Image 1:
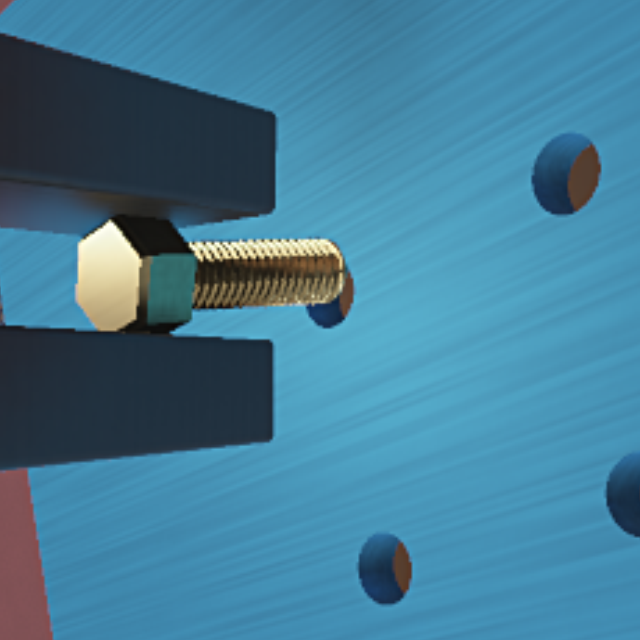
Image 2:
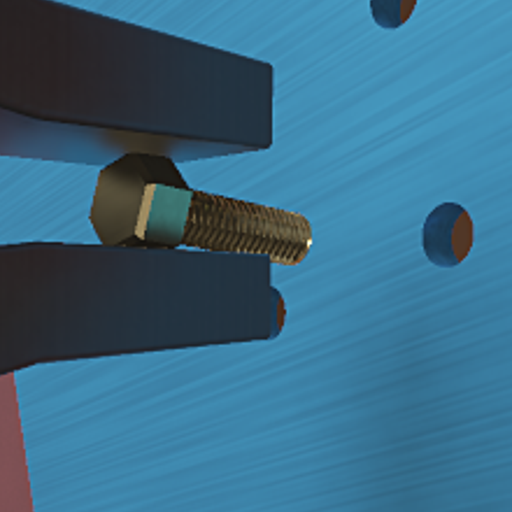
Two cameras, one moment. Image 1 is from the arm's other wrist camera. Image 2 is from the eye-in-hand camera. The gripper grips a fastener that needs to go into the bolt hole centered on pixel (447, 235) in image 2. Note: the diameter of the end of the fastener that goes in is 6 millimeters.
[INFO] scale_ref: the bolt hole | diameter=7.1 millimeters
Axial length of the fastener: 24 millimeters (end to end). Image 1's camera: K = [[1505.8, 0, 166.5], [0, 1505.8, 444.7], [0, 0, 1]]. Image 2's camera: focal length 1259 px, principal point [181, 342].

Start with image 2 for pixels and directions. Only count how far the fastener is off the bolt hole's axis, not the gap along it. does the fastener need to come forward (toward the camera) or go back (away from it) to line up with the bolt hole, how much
forward, 11.3 mm
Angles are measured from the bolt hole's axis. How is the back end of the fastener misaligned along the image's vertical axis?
Tilted up
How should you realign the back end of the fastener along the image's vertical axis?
Tilt it down
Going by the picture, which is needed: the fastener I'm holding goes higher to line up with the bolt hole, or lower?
higher
